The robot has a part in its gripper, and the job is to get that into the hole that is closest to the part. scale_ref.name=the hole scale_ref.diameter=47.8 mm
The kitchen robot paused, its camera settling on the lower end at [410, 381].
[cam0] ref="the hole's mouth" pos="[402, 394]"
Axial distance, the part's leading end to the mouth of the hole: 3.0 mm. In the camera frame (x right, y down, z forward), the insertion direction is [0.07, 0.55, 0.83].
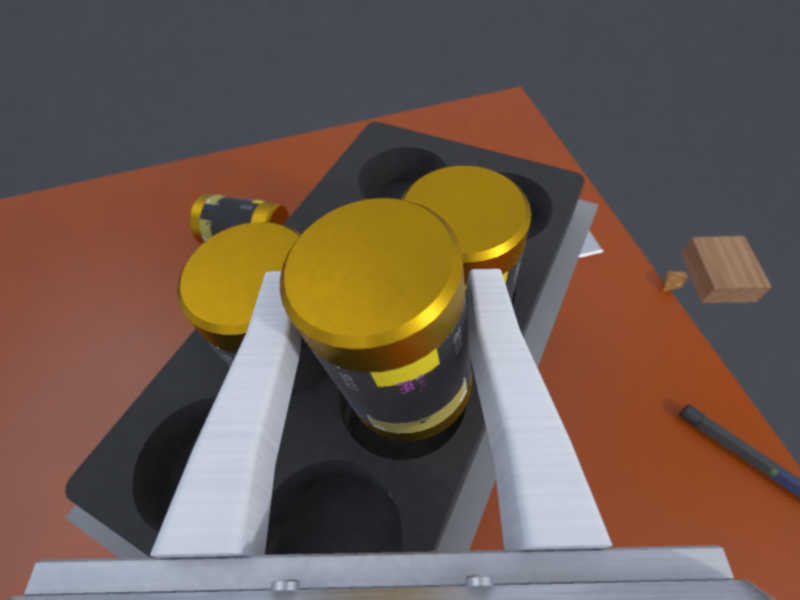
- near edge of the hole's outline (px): [411, 459]

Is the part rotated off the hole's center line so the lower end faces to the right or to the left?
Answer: right

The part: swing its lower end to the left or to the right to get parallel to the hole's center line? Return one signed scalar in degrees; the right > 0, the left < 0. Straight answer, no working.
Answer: -5.2
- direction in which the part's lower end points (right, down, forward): [0.16, 0.55, 0.82]
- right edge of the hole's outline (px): [465, 384]
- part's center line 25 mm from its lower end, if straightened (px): [406, 350]

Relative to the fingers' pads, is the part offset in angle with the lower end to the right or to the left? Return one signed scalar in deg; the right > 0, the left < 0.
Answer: 9.7

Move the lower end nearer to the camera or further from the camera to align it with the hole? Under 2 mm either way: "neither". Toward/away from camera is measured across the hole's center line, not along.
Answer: nearer

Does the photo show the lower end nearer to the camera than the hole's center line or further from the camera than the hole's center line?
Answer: further

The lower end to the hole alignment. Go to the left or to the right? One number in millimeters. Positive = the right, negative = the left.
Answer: -3.6
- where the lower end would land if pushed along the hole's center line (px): [410, 384]
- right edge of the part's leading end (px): [465, 370]
